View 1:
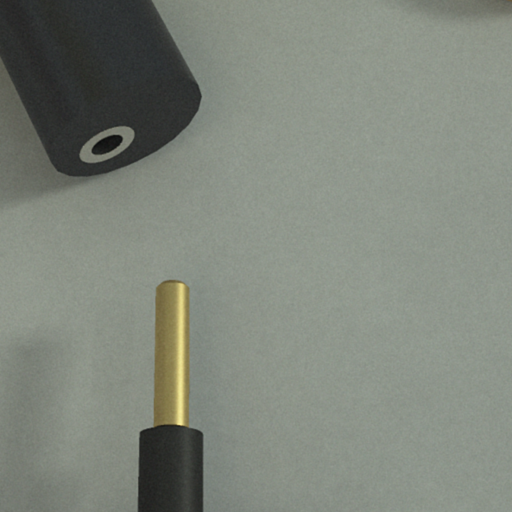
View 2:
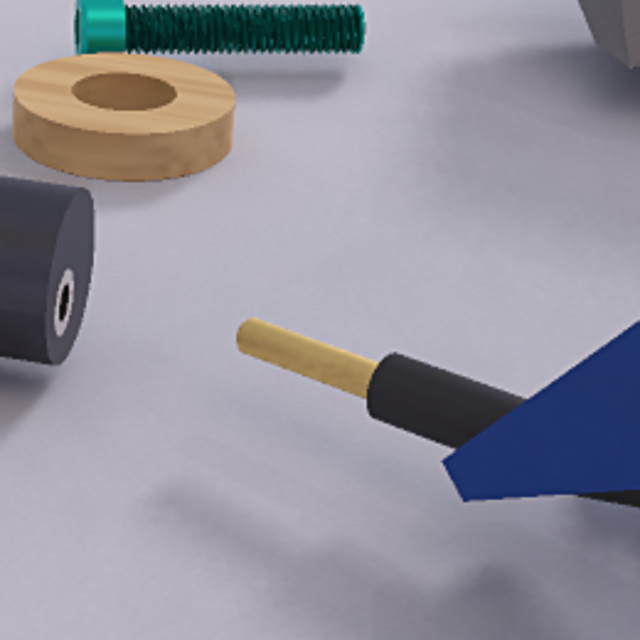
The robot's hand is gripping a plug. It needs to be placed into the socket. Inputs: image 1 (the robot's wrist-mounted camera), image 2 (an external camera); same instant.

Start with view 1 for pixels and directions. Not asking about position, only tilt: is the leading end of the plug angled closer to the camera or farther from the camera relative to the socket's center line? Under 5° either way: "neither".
farther

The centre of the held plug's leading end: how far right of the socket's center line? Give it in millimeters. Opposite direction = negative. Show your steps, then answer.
Leading end at (172, 284), socket at (107, 144)
Gap along the axis ≈ 20.1 mm
Pushed straight in, it lands at (103, 146)
Its miss has a component of 3.9 px left
Scale that way ≈ 8.06 px/mm
Offset = 3.9 / 8.06 = 0.5 mm
=> -0.5

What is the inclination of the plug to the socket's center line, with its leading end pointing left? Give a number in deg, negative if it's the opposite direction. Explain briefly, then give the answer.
Leading end at (172, 284)
20 mm back along its center line: (171, 451)
If it were straight, that would be at (248, 435)
The difference has a component of 76.3 px left
At about 8.97 px/mm, that's 76.3 / 8.97 = 8.5 mm
Its back end leans asin(8.5 / 20) = 25° that way, so its leading end points right
=> -25

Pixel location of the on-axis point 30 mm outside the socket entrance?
(213, 355)

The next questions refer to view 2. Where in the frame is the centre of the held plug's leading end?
(243, 333)

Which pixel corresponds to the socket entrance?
(63, 302)

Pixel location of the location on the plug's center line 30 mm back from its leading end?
(489, 424)

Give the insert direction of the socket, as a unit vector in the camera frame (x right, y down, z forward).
[-0.95, -0.13, 0.29]

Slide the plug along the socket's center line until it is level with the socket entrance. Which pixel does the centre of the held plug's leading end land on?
(62, 304)

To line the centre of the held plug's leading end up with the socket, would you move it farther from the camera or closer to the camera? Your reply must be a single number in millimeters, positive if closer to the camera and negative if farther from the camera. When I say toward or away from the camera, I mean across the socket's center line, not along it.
-0.4

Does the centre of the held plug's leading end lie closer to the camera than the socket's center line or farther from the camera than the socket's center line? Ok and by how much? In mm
closer, 0.4 mm
